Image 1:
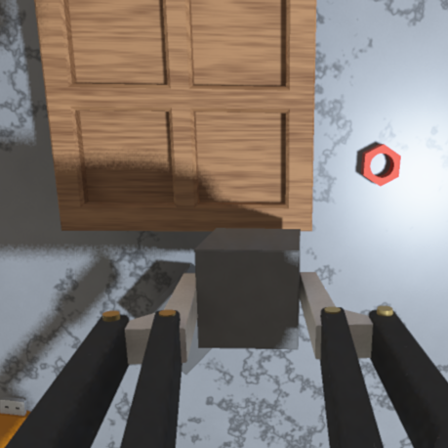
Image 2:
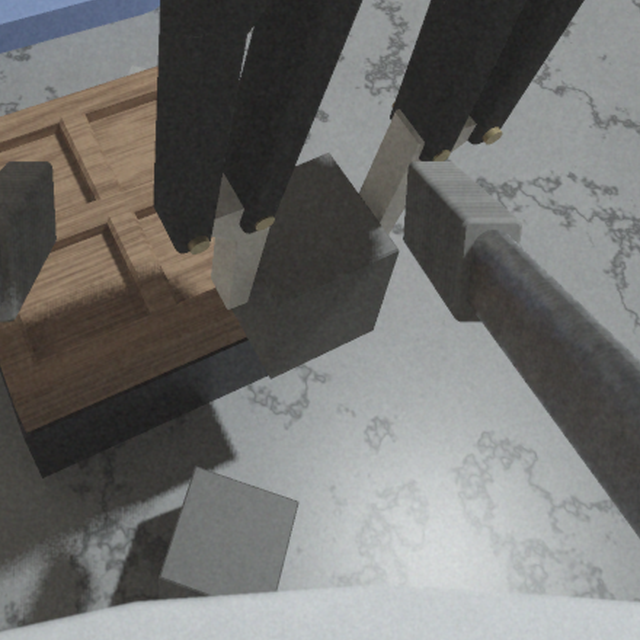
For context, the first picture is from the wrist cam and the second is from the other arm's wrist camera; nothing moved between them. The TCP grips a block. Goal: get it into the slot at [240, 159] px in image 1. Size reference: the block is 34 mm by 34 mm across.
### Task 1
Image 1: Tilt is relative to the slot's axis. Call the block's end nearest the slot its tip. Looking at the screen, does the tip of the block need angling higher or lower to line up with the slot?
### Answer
Higher

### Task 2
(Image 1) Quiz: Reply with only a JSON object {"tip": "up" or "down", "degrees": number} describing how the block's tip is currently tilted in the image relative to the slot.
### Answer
{"tip": "down", "degrees": 2}

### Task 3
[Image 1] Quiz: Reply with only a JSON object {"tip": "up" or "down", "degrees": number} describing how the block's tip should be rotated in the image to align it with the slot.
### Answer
{"tip": "up", "degrees": 2}

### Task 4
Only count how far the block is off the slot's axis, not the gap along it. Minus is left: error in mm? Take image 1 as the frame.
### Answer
7.0 mm

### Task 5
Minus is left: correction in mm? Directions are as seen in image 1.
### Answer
-7.0 mm

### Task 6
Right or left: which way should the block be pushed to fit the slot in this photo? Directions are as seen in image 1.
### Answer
It should be pushed to the left.

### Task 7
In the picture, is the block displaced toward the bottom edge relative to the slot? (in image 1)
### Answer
Yes

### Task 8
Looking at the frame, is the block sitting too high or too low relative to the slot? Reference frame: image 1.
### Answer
Too low

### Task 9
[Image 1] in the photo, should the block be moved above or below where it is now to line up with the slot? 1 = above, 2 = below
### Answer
1

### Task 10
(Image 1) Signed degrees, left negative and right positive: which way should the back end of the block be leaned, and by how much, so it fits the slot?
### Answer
+3°
